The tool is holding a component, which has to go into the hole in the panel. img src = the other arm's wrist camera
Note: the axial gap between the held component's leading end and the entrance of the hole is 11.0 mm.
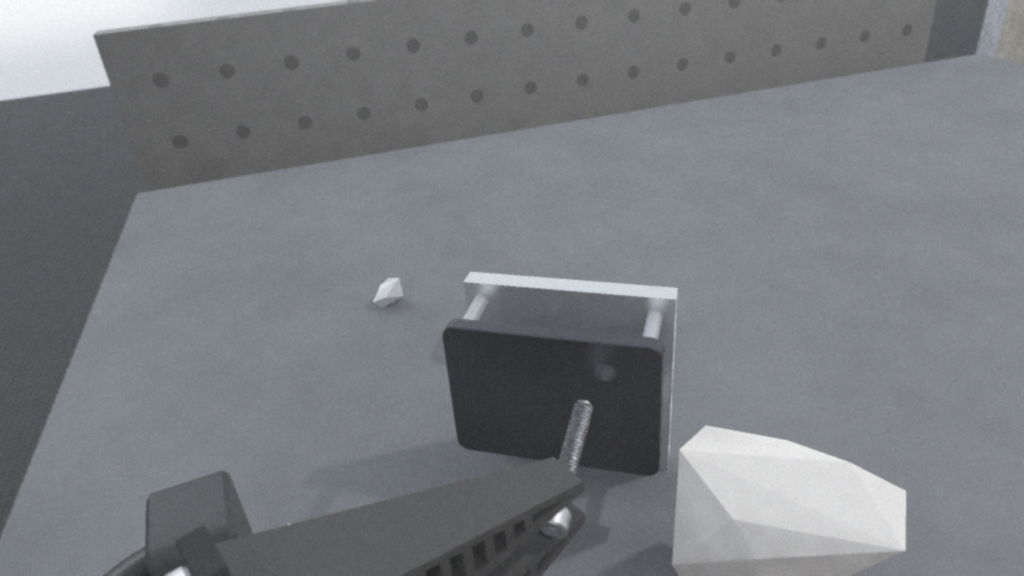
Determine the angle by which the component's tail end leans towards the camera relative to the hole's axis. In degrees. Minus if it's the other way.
-9
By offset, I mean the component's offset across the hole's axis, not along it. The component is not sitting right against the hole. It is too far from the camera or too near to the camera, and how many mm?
Too far from the camera, by 6 mm.
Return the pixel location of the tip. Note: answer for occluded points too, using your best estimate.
(583, 406)
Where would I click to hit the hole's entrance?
(605, 372)
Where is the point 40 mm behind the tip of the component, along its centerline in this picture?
(554, 515)
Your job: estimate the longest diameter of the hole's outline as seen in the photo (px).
21 px
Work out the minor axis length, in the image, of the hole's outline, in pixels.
16 px
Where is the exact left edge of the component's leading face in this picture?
(574, 403)
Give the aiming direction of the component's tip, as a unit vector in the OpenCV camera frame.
[0.27, -0.64, 0.72]
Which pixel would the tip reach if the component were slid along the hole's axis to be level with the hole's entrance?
(590, 384)
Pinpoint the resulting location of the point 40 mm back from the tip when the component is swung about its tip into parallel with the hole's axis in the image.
(555, 501)
